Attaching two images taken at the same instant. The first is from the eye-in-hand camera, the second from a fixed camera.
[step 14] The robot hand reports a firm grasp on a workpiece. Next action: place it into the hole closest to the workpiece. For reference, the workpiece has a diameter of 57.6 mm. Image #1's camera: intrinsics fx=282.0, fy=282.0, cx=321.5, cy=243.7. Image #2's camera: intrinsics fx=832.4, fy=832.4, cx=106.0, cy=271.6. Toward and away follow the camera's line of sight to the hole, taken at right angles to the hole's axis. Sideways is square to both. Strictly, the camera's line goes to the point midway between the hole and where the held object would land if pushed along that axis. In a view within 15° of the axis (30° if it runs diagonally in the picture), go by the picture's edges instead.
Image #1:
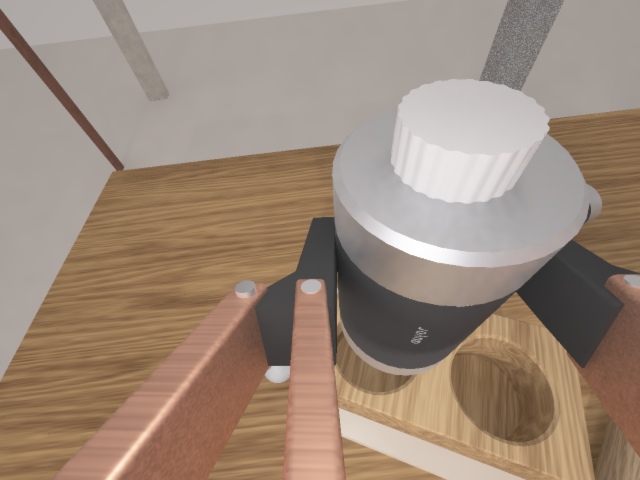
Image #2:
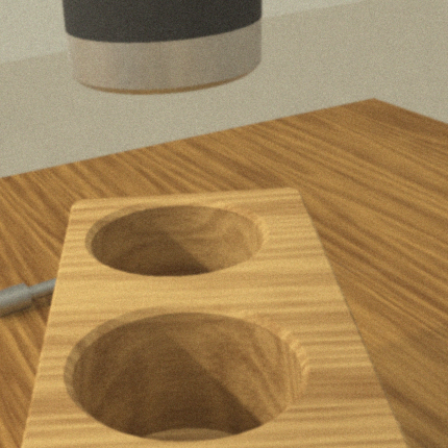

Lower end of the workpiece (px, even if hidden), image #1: (395, 316)
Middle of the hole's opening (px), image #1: (375, 344)
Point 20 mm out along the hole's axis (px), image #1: (377, 334)
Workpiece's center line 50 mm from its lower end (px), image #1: (414, 264)
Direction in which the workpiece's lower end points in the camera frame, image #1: [0.07, 0.59, 0.81]
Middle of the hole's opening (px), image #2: (176, 233)
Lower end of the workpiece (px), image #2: (164, 69)
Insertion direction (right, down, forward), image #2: [0.08, 0.89, 0.46]
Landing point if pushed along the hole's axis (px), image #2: (173, 241)
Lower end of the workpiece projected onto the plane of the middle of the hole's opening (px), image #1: (383, 348)

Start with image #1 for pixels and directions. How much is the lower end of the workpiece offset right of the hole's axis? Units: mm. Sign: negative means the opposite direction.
6.1

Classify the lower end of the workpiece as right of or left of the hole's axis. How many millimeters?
Right, 6.1 mm

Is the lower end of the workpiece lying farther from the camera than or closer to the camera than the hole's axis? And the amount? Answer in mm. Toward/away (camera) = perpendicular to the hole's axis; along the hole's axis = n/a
Closer, 0.5 mm

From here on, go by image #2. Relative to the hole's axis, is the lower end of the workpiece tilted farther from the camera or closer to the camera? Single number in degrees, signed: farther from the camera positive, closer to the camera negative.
0
